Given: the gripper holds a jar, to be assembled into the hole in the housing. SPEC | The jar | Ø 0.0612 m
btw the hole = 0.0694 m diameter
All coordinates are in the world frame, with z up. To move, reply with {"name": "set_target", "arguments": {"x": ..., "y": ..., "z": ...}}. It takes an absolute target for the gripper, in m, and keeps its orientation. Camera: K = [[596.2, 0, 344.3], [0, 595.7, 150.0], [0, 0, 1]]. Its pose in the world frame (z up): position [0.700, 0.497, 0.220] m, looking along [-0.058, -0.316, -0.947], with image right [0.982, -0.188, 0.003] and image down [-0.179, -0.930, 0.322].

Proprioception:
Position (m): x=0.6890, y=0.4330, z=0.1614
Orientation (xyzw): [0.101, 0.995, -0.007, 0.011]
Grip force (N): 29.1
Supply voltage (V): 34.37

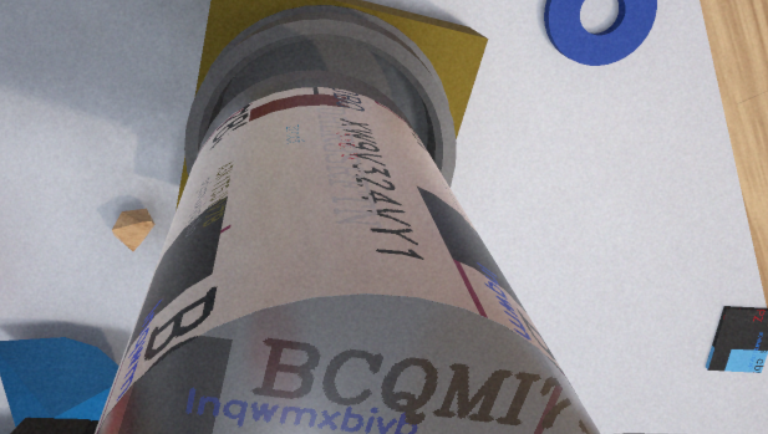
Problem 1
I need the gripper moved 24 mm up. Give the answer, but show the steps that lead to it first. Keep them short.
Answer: Now at x=0.6890, y=0.4330, z=0.1614
Move by x=0.0000, y=0.0000, z=0.0240
x: 0.6890 + 0.0000 = 0.6890
y: 0.4330 + 0.0000 = 0.4330
z: 0.1614 + 0.0240 = 0.1854
=> {"name": "set_target", "arguments": {"x": 0.6890, "y": 0.4330, "z": 0.1854}}
